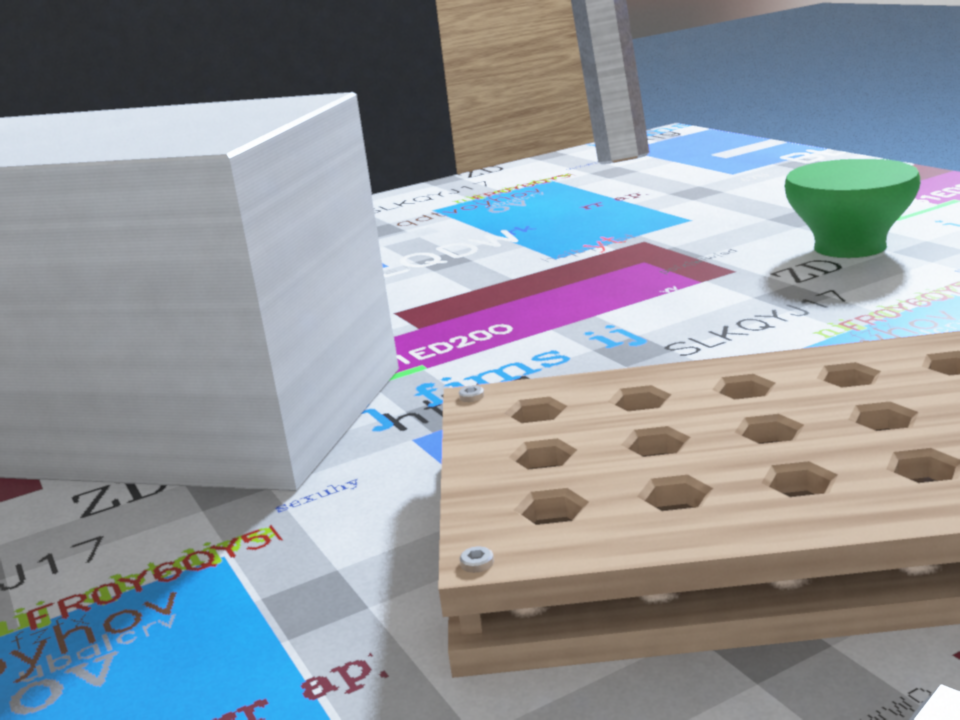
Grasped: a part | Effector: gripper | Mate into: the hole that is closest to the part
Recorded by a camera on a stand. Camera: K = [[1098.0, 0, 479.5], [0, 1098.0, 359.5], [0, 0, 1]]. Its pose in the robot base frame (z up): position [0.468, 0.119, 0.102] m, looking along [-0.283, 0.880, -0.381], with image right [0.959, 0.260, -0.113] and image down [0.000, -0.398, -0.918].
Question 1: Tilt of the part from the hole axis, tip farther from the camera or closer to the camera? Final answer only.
Closer
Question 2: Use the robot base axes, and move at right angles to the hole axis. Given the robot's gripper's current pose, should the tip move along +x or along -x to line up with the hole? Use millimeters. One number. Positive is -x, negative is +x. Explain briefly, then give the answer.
Move right ≈ 0.1 mm, along [0.99, 0.16, 0.00]
Move farther from the camera ≈ 1.3 mm, along [-0.16, 0.99, 0.00]
x: 0.1 × 0.99 + 1.3 × -0.16 = -0.1 mm
Answer: 0.1
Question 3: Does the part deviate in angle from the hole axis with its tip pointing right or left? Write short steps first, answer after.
Tip at (624, 160)
20 mm back along its center line: (604, 38)
If it were straight, that would be at (616, 37)
The difference has a component of 12.1 px left
At about 6.23 px/mm, that's 12.1 / 6.23 = 1.9 mm
Its tail end leans asin(1.9 / 20) = 5° that way, so its tip points right
Answer: Right
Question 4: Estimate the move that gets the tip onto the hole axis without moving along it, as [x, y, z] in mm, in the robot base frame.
[-0.2, 1.3, 0.0]
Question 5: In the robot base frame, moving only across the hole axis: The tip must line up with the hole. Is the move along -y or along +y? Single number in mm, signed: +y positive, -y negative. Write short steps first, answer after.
Move right ≈ 0.1 mm, along [0.99, 0.16, 0.00]
Move farther from the camera ≈ 1.3 mm, along [-0.16, 0.99, 0.00]
y: 0.1 × 0.16 + 1.3 × 0.99 = 1.3 mm
Answer: 1.3
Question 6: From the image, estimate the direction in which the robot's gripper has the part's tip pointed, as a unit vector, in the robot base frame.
[0.12, -0.16, -0.98]
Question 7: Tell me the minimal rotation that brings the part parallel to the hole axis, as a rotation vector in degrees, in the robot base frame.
[9, 7, 0]
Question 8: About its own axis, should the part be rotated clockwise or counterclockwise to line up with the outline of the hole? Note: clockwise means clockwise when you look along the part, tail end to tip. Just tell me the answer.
Counterclockwise
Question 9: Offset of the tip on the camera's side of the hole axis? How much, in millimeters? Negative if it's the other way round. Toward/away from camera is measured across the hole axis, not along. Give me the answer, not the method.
1.3
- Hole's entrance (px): (639, 398)
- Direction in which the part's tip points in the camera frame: [0.19, 0.96, 0.20]
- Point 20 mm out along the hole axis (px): (633, 295)
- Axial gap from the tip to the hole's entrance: 44.6 mm
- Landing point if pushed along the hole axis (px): (639, 401)
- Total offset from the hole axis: 1.3 mm
